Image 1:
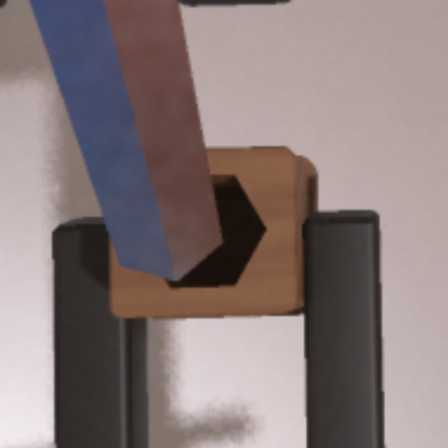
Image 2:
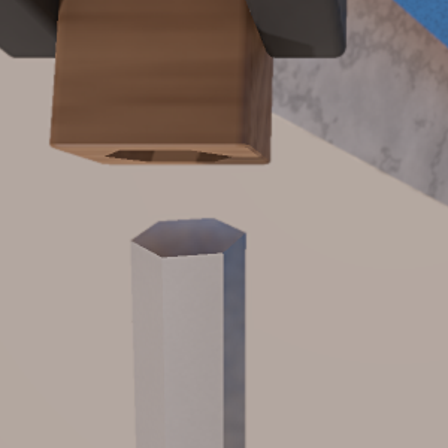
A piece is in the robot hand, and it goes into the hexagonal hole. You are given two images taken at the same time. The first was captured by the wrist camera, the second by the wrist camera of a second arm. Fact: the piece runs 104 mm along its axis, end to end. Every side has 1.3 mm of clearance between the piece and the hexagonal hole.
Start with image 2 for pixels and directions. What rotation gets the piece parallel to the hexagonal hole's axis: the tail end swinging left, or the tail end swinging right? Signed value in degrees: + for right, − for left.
-3
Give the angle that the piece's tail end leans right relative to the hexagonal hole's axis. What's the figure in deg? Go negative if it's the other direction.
3
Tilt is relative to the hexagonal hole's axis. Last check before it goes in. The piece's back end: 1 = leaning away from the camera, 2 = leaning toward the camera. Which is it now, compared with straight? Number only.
1
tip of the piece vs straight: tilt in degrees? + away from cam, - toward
-23°
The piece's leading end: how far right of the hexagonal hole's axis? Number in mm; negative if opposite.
3.9
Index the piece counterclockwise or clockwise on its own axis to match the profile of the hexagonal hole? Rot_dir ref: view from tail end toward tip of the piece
counterclockwise
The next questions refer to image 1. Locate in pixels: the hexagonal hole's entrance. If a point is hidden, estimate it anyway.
(202, 231)
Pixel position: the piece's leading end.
(166, 228)
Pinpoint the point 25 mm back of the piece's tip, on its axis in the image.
(147, 155)
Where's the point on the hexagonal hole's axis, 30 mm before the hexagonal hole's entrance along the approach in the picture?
(175, 225)
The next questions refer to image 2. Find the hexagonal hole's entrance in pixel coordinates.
(168, 156)
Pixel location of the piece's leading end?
(189, 236)
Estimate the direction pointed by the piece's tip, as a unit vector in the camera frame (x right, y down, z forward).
[0.04, -0.98, -0.21]
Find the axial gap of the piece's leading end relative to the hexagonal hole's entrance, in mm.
13.2
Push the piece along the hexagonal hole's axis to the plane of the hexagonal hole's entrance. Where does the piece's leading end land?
(192, 156)
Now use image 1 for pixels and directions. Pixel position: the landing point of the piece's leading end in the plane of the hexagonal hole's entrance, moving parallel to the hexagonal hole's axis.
(179, 230)
